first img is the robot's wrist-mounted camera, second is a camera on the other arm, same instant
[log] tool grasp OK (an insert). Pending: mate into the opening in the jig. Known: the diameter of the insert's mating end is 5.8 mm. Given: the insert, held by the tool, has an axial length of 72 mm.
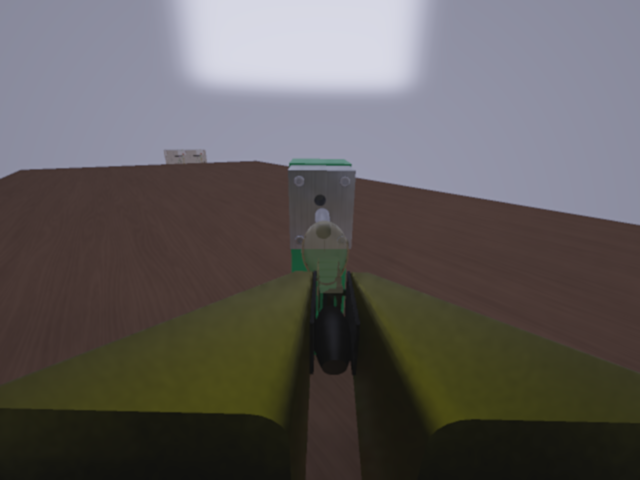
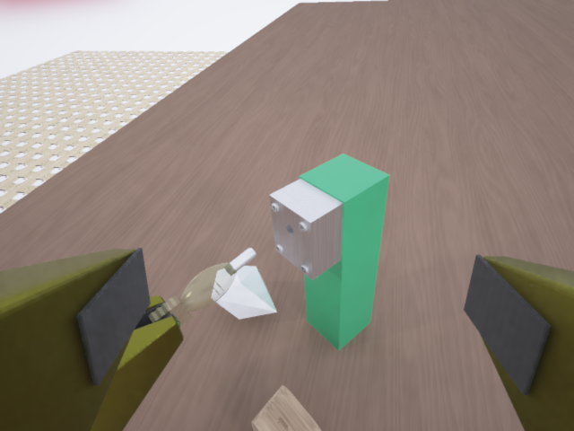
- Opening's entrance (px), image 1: [320, 200]
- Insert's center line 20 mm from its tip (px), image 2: [222, 275]
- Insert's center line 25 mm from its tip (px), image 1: [324, 243]
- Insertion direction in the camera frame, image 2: [0.76, -0.43, 0.49]
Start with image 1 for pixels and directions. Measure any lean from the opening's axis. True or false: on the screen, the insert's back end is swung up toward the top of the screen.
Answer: False
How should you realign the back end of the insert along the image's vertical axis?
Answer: Tilt it up
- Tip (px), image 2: [253, 251]
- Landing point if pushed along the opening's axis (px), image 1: [320, 200]
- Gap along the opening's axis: 24.9 mm
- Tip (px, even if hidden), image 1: [322, 213]
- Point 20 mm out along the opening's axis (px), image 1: [321, 210]
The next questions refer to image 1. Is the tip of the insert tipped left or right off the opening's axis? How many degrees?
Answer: 0°
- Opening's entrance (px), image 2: [289, 229]
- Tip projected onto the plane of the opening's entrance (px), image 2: [289, 229]
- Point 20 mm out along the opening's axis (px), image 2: [260, 246]
